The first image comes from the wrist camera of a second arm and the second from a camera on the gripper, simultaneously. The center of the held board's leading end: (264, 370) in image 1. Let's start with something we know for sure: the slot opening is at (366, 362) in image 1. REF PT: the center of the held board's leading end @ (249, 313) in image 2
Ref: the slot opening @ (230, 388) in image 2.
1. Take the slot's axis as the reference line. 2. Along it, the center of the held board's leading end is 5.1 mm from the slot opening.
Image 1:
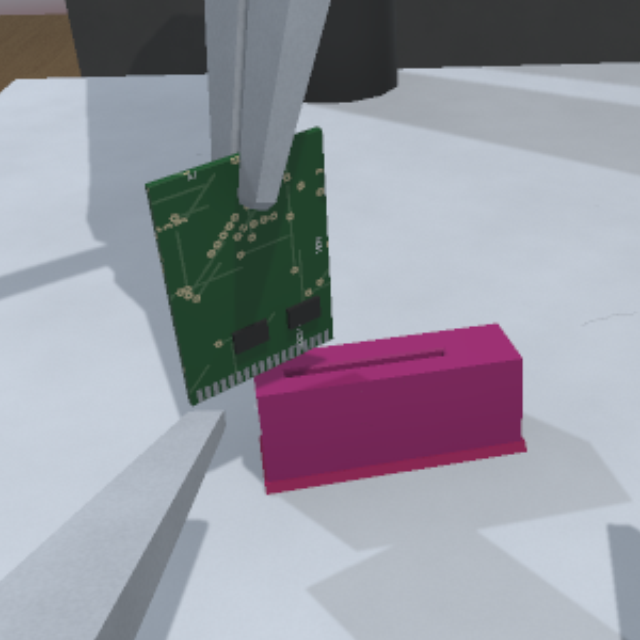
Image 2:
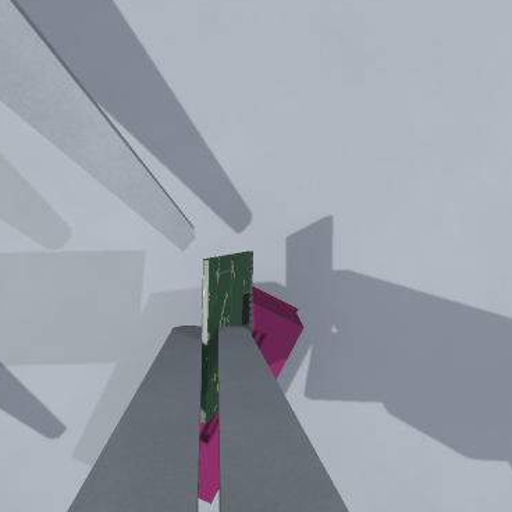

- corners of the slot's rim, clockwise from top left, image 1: (285, 370), (442, 348), (445, 354), (286, 376)
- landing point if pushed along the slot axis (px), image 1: (266, 388)
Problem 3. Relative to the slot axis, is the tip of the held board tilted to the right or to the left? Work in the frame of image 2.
right
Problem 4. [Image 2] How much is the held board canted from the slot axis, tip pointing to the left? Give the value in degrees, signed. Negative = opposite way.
-12
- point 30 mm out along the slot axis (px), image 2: (233, 423)
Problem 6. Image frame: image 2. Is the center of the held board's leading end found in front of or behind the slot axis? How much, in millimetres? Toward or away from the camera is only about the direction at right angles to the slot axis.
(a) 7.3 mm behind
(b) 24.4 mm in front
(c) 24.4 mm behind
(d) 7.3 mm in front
b
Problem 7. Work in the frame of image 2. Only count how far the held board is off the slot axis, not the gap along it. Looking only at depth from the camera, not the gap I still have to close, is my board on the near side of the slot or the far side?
It's on the near side.
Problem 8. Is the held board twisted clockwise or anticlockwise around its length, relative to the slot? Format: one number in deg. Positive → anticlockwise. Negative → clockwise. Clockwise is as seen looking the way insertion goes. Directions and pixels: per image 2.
+26
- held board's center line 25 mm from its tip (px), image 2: (232, 324)
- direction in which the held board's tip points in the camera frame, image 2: [0.25, -0.04, 0.97]
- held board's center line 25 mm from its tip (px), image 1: (254, 286)
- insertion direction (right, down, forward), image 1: [0.03, 0.90, 0.44]
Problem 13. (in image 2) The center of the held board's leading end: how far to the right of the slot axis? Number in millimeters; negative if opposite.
+9.0
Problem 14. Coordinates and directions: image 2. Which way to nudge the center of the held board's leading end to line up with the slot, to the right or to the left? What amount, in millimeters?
left, 9.0 mm
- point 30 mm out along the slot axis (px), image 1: (358, 249)
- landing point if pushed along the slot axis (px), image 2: (248, 310)
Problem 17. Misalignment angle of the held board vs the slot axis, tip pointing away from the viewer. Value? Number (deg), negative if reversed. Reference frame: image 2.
+8
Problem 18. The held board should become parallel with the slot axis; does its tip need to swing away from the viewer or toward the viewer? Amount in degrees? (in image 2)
toward, 8°
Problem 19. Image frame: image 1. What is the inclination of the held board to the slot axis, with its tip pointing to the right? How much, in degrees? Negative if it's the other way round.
-1
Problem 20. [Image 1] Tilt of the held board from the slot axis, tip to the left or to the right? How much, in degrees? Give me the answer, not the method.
left, 1°
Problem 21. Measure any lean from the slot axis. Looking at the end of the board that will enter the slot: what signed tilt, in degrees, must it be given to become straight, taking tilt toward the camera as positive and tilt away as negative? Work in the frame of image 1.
15°
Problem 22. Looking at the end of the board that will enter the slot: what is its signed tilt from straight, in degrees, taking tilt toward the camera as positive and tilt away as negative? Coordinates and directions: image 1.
-15°
